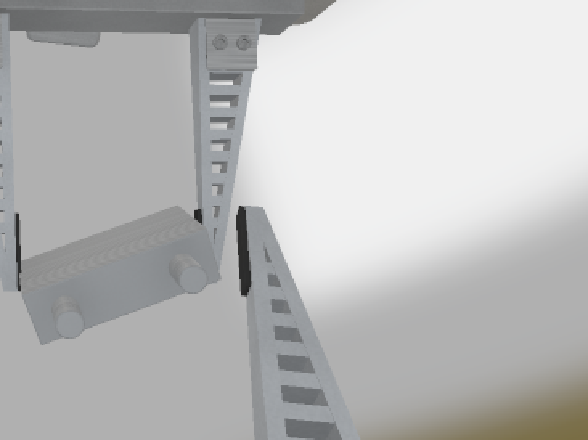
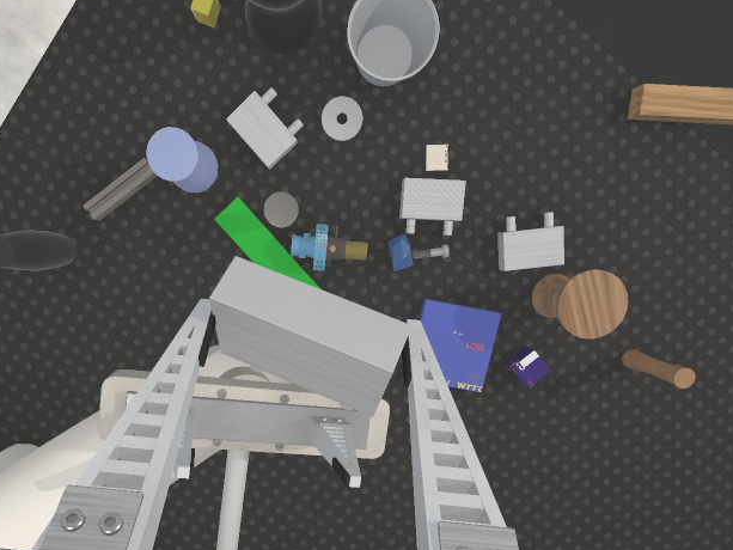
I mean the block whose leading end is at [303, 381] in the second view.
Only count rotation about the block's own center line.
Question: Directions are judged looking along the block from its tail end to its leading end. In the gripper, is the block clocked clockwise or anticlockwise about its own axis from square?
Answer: Clockwise

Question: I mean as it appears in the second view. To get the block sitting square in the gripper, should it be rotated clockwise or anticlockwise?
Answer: Anticlockwise

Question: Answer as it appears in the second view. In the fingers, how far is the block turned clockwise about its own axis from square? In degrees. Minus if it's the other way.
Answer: 19
